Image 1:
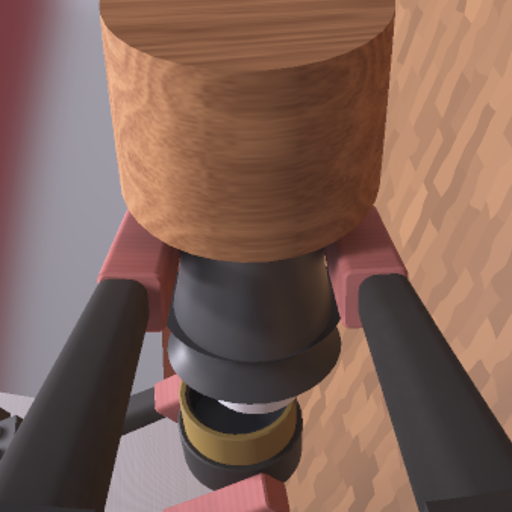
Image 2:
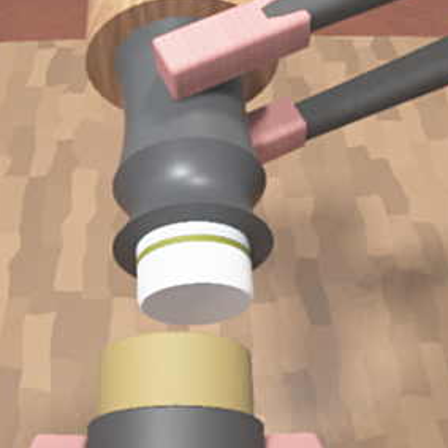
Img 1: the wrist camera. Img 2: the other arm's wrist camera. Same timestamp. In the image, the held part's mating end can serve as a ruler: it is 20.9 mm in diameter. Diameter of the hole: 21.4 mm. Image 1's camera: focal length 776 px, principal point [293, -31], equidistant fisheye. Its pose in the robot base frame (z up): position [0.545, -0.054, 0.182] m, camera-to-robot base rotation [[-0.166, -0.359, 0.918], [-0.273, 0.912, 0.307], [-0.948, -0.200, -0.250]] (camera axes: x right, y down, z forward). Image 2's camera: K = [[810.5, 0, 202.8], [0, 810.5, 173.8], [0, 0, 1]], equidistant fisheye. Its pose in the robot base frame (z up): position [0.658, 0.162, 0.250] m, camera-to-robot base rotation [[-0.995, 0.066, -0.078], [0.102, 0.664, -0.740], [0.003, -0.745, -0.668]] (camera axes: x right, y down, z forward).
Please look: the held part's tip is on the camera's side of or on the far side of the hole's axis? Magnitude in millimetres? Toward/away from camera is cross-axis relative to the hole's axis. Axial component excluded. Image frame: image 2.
3.9 mm to the far side
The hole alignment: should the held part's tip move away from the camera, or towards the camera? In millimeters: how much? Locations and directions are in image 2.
3.9 mm towards
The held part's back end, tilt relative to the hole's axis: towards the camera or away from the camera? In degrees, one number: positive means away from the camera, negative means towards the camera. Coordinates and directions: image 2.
1
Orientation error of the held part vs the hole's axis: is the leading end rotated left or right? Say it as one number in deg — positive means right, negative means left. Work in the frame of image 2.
2
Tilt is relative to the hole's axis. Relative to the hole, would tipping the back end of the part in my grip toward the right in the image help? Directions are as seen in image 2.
Yes
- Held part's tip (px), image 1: [255, 376]
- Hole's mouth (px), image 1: [237, 391]
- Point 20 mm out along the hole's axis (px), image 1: [232, 339]
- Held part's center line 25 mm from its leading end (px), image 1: [253, 299]
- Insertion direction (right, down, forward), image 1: [0.00, 0.90, 0.43]
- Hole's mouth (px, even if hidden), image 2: [175, 357]
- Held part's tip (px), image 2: [196, 305]
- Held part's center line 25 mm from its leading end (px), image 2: [189, 186]
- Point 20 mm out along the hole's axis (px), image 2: [174, 251]
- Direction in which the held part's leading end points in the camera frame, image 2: [0.06, 0.84, -0.54]
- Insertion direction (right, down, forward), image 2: [0.02, 0.85, -0.52]
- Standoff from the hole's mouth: 11.2 mm
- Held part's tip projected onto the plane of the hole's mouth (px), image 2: [197, 364]
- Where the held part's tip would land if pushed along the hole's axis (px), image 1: [257, 403]
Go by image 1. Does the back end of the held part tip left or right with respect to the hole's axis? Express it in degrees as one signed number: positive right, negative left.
1
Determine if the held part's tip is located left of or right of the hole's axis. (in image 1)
Right
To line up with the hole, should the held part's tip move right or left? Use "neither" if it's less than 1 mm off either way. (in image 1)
Left
